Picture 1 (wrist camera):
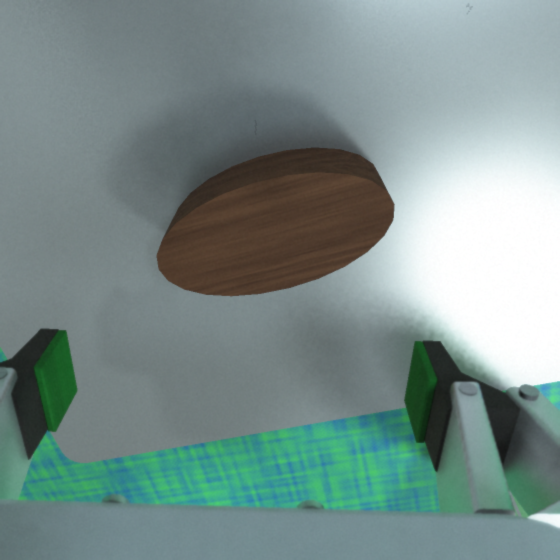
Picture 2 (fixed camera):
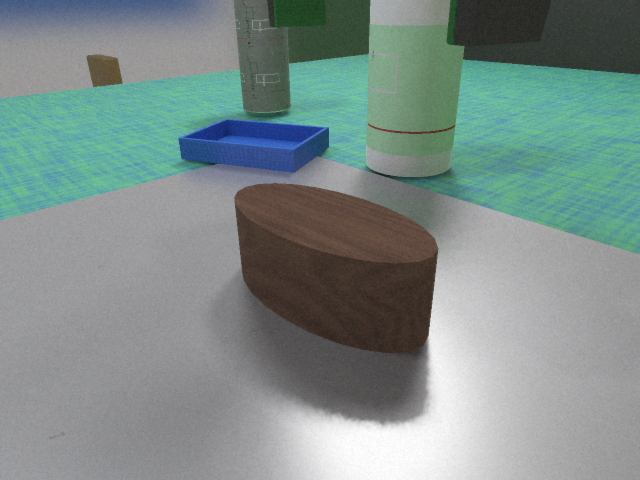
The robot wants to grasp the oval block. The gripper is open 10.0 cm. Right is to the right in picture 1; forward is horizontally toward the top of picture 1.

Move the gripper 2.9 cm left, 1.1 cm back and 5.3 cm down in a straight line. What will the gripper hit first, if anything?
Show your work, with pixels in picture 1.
Path of the gripper's tip: [241, 366] to [179, 307]
Height above the table: 10.2 cm to 4.9 cm
Nothing is in the way.
Answer: Nothing
